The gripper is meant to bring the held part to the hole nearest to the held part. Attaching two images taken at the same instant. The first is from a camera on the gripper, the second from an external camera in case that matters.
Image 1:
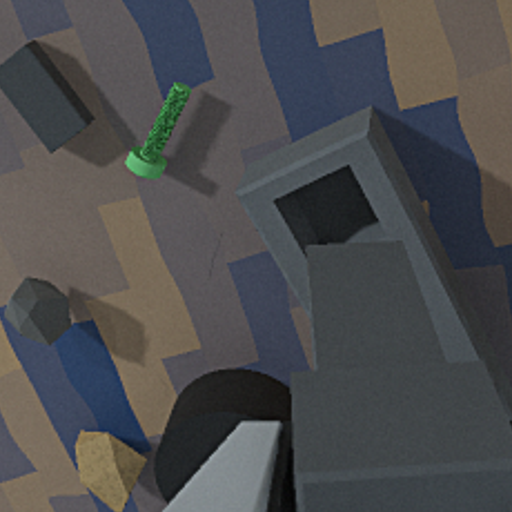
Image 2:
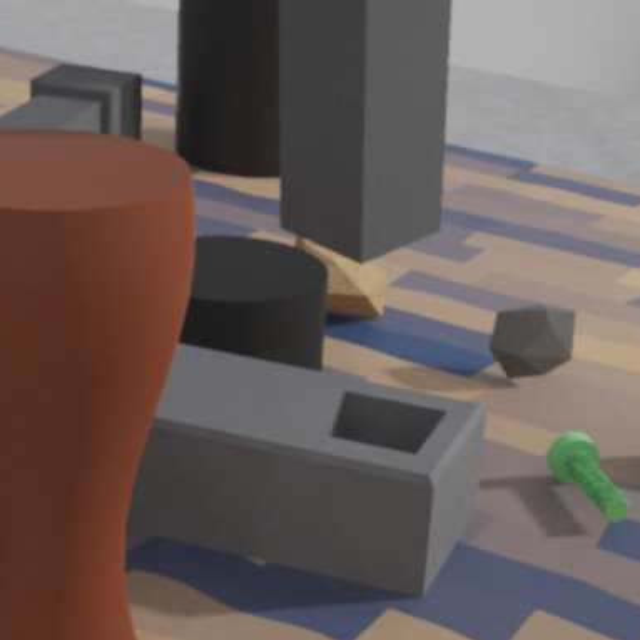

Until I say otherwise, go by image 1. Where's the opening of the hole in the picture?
(330, 218)
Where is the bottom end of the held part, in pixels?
(355, 287)
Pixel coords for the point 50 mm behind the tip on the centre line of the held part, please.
(376, 390)
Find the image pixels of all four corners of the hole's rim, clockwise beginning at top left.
(272, 200), (348, 164), (387, 236), (312, 269)
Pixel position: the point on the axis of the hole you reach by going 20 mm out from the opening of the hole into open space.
(324, 245)
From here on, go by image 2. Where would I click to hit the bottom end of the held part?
(360, 229)
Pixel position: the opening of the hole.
(379, 421)
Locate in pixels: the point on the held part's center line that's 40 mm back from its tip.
(364, 25)
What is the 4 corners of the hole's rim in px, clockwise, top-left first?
(344, 390), (447, 411), (416, 454), (307, 431)
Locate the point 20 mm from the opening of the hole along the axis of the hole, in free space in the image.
(386, 331)
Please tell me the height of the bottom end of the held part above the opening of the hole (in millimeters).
42.7 mm
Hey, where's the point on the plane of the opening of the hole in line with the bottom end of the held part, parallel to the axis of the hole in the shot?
(345, 430)
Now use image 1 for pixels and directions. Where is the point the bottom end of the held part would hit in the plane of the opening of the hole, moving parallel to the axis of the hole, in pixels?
(362, 221)
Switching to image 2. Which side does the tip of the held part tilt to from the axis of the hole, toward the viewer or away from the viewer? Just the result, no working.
away
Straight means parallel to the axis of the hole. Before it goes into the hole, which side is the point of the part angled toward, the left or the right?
It's angled toward the right.
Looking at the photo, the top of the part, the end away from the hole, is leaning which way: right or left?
left
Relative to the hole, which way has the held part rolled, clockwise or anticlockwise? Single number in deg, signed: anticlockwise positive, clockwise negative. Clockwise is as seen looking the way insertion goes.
-25
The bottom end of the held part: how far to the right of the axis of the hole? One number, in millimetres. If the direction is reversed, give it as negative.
-6.7
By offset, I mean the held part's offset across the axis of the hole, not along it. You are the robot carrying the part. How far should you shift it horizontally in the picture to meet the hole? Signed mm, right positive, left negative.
+6.7 mm
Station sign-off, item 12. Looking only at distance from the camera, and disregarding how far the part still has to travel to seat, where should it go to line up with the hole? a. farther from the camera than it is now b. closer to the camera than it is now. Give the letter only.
a
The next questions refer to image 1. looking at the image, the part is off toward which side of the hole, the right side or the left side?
the right side
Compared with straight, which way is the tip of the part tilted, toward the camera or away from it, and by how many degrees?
Away from the camera, 4°
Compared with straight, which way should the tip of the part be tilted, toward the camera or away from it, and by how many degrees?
Toward the camera, 4°
